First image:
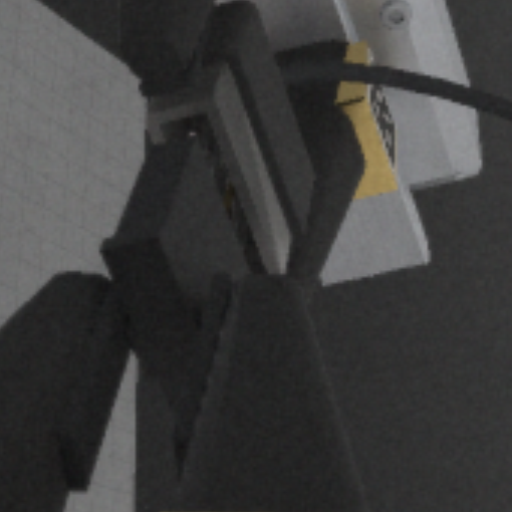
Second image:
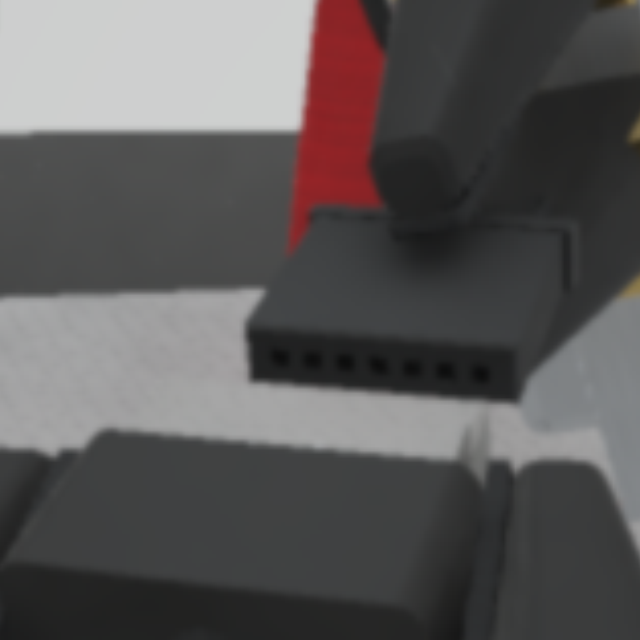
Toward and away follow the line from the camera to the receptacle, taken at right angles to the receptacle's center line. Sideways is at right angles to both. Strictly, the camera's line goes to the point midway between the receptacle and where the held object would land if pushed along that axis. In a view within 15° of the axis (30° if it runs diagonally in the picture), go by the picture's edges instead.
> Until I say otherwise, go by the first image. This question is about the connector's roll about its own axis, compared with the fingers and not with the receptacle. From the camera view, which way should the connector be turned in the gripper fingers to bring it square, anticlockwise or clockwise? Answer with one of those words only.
clockwise

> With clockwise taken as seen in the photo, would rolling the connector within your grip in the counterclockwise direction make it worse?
Yes

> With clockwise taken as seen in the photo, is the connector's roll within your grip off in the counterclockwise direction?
Yes

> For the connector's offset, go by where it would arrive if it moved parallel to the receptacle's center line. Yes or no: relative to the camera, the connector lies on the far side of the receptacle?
No

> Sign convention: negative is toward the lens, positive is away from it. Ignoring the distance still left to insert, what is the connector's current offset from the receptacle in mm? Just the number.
-2
